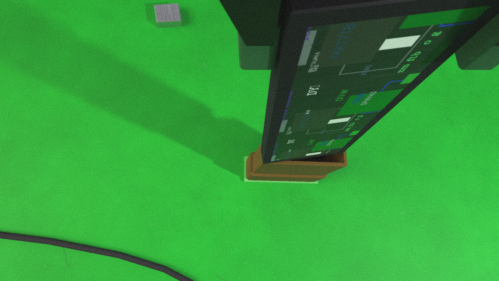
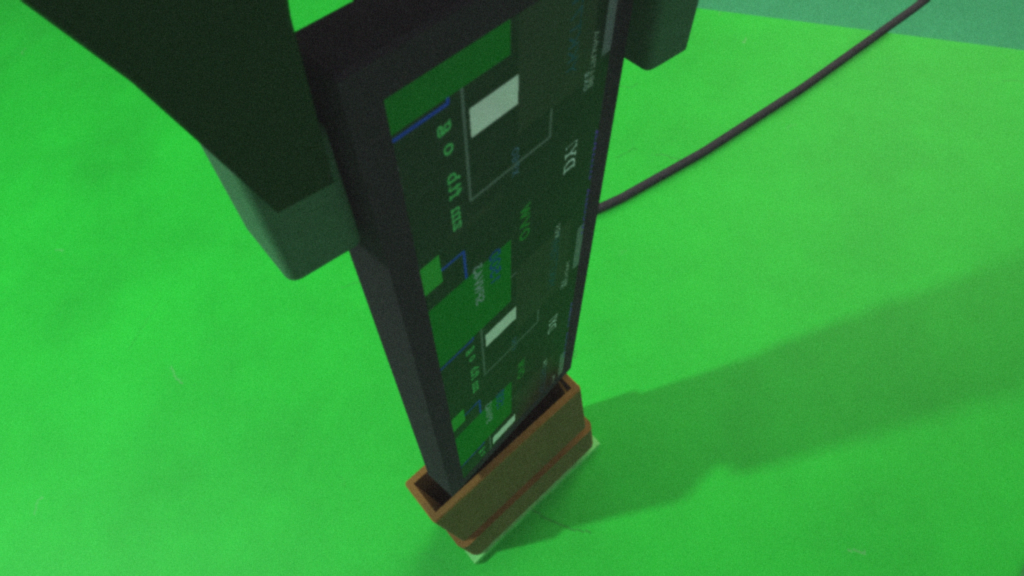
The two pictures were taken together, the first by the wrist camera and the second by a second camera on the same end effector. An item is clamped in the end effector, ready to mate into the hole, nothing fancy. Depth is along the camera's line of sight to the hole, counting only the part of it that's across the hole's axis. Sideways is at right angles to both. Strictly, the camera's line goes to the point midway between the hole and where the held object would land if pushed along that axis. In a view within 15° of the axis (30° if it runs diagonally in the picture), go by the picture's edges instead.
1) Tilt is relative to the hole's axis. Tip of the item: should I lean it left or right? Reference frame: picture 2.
Right.
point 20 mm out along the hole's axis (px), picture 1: [317, 145]
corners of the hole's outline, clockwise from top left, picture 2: [413, 483], [547, 364], [571, 387], [435, 512]
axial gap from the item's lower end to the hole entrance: 0.45 cm
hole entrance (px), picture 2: [494, 434]
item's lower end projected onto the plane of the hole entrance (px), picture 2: [505, 423]
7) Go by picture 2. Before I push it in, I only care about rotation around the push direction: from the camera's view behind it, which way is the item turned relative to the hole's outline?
Counterclockwise
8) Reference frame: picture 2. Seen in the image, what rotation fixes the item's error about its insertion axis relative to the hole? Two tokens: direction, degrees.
clockwise 8
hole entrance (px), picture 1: [306, 153]
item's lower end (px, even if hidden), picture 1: [301, 151]
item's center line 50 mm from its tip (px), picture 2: [500, 330]
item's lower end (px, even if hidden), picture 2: [503, 419]
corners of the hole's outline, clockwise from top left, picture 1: [266, 143], [343, 147], [344, 162], [266, 159]
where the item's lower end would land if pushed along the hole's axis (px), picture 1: [299, 153]
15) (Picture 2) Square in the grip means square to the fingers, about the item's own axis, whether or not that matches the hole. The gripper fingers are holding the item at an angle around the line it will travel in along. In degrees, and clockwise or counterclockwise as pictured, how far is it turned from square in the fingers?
8 degrees, counterclockwise
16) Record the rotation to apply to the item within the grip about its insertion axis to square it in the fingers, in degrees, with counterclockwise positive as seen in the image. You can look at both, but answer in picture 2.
-8°
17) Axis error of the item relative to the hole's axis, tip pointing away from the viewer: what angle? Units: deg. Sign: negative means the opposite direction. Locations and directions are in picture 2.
0
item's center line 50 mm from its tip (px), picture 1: [319, 122]
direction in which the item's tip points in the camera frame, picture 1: [0.00, 0.31, 0.95]
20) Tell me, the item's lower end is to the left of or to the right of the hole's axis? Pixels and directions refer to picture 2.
right
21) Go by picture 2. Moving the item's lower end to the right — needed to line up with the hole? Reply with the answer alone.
no
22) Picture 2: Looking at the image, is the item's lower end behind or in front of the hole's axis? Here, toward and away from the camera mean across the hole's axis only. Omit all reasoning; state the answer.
behind
